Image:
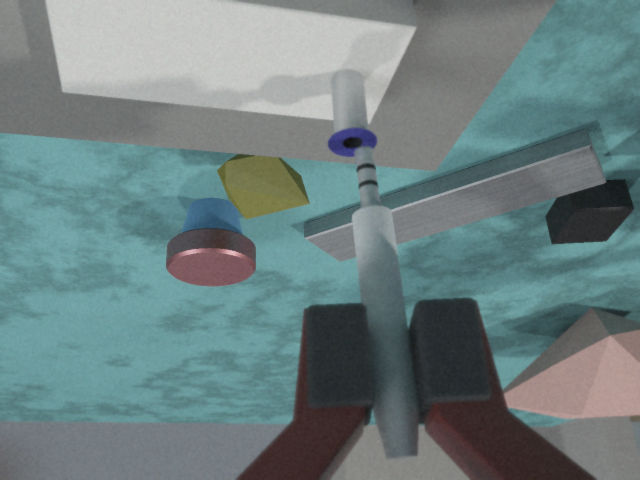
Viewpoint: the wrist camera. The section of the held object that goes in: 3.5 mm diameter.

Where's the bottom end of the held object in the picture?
[363, 149]

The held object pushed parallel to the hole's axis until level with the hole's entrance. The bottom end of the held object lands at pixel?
[362, 140]

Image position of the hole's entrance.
[352, 142]

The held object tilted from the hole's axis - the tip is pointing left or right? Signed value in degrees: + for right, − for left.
-1

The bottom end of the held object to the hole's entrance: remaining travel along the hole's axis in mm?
1.9 mm

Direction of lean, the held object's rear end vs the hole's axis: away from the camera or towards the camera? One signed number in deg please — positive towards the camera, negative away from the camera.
-1

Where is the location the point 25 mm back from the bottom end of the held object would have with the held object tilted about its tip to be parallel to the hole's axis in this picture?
[375, 271]

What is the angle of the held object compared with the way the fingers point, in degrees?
3

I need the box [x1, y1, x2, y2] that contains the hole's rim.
[342, 136, 362, 148]

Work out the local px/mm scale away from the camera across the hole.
3.1
